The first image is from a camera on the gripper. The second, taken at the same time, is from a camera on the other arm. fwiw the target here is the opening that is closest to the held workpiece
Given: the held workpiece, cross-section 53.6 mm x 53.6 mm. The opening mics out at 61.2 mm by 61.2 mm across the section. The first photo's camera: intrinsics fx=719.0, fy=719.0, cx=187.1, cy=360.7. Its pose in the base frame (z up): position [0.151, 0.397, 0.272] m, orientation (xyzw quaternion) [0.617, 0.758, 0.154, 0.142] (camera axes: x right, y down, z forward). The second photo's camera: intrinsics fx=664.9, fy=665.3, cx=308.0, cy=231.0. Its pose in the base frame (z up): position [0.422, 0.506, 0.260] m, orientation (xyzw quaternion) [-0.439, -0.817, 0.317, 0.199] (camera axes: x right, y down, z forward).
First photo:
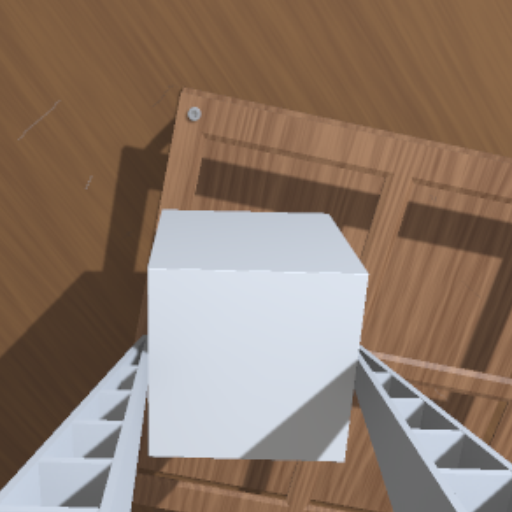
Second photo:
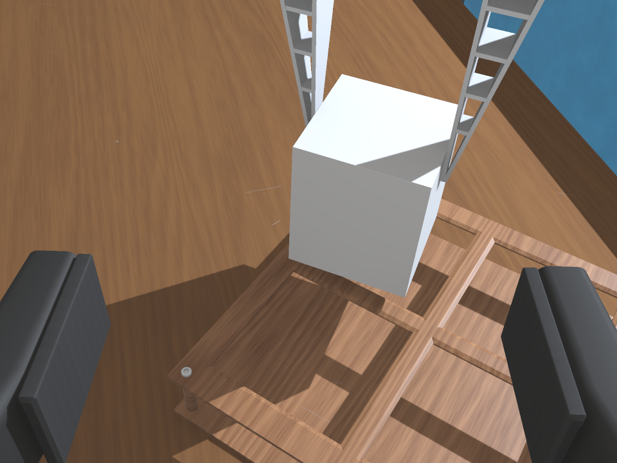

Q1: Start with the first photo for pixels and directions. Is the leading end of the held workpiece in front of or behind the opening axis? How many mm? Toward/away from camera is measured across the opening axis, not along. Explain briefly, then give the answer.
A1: The first photo: leading end at x=241, y=290, opening at x=274, y=248
The second photo: leading end at x=365, y=236, opening at x=392, y=244
Let g be the gap along the axis, d the offset away from the first photo's camera, and s the offset to the right in the first photo
s ≈ -14.1 mm
In the first photo it looks 9.9 mm out along the axis: 0.28 g + 0.96 d + 0.1 s = 9.9
In the second photo it looks 0.9 mm out along the axis: 0.69 g - 0.72 d + 0.08 s = 0.9
Solving: g = 11.7 mm, d = 8.4 mm
Final answer: Behind, 8.4 mm
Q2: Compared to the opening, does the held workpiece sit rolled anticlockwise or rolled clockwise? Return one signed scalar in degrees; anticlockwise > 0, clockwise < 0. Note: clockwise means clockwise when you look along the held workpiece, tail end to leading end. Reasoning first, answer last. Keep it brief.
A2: Across its leading end, its midline runs from x=161, y=288 to x=320, y=292
Matched to the opening, that would run from x=163, y=274 to x=317, y=305
So it's rolled about 10° anticlockwise
Final answer: 10
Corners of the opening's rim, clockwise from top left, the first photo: x=205, y=139, x=386, y=178, x=334, y=344, x=170, y=312
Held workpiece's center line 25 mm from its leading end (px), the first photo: x=244, y=317
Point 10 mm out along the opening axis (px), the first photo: x=276, y=256
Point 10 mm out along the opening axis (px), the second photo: x=395, y=229
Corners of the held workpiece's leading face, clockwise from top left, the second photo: x=331, y=183, x=436, y=216, x=404, y=297, x=288, y=258
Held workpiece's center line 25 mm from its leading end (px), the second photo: x=371, y=197
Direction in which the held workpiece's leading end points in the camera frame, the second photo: [-0.04, 0.69, 0.73]
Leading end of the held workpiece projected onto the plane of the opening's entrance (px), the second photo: x=362, y=253
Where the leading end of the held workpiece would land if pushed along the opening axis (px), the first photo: x=239, y=279
